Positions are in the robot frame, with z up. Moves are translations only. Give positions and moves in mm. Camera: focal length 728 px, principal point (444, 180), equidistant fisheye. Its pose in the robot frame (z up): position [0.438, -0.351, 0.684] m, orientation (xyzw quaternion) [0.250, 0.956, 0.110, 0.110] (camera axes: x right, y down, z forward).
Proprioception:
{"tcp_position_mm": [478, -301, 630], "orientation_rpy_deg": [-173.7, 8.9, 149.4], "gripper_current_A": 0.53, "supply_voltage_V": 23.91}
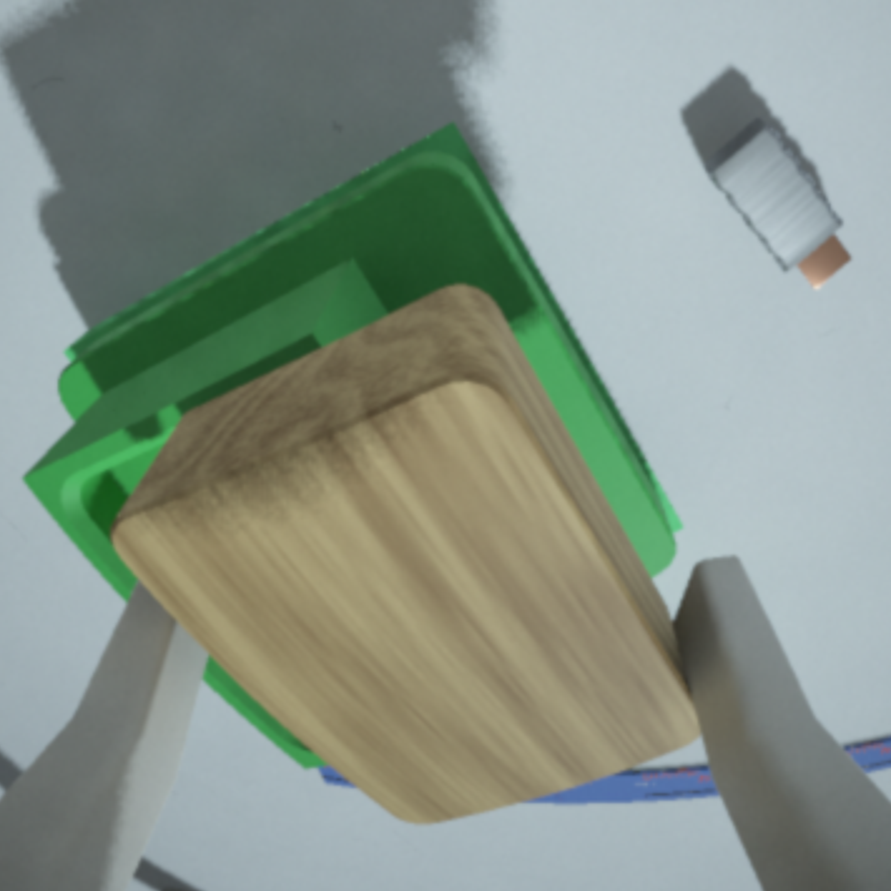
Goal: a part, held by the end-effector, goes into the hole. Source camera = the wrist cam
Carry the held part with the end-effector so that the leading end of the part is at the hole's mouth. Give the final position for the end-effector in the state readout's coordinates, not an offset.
[503, -296, 631]
